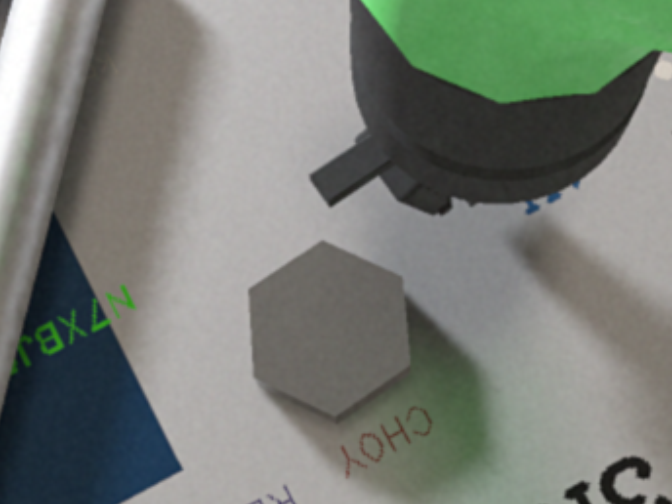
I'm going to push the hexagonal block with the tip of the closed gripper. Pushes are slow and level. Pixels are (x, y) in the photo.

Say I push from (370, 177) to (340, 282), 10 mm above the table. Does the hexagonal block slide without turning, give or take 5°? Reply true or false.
true
